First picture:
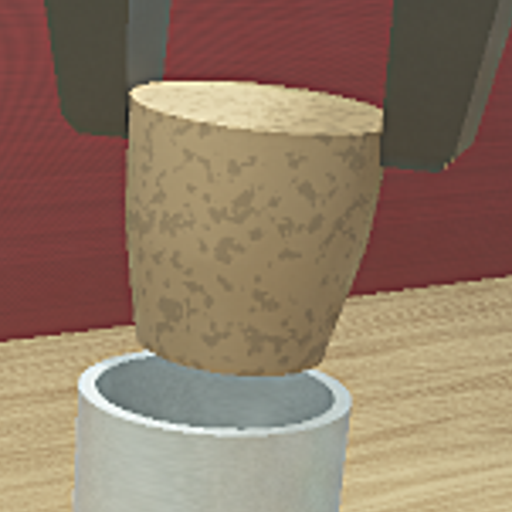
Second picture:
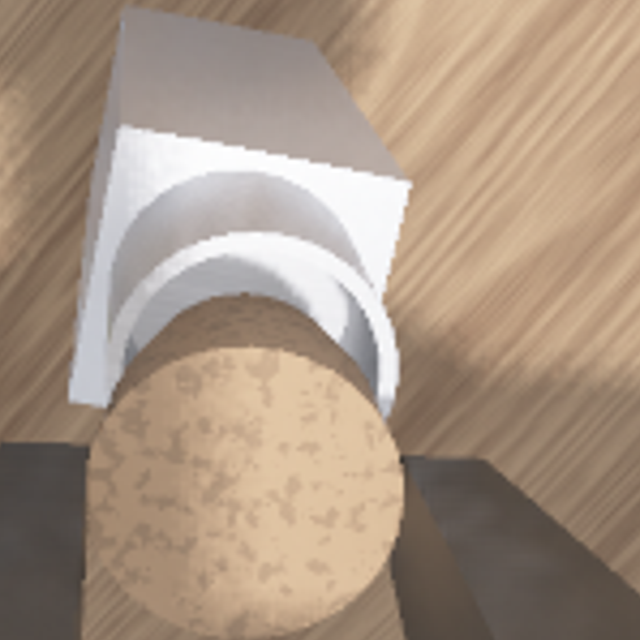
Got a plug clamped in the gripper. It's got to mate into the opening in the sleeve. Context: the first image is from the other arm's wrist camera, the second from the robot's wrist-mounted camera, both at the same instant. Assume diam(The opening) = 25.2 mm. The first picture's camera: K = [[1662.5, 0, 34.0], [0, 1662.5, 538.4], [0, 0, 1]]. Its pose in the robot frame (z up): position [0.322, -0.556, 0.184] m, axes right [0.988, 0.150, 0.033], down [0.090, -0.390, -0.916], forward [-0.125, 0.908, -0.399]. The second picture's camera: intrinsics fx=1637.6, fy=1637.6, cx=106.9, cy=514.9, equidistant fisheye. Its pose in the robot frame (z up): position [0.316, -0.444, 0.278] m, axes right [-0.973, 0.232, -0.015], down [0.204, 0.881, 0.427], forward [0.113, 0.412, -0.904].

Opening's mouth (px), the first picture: (214, 389)
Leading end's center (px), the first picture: (229, 344)
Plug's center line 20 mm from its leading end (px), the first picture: (255, 151)
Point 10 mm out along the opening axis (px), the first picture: (221, 296)
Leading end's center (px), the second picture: (242, 391)
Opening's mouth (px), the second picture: (252, 374)
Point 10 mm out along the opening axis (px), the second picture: (259, 412)
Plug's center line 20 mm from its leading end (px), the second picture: (243, 476)
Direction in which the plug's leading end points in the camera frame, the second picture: [0.07, -0.42, 0.90]
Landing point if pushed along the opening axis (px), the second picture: (238, 372)
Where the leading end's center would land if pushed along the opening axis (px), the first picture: (225, 391)
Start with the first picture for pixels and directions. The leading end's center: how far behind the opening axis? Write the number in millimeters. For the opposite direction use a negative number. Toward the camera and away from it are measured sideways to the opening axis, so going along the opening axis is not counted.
0
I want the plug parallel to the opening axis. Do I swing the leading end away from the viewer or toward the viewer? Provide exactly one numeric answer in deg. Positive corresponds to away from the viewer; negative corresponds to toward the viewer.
-1.1
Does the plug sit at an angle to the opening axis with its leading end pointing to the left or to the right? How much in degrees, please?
Left, 2.9 degrees
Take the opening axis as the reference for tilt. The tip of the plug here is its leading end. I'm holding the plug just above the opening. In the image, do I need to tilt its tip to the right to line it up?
Yes
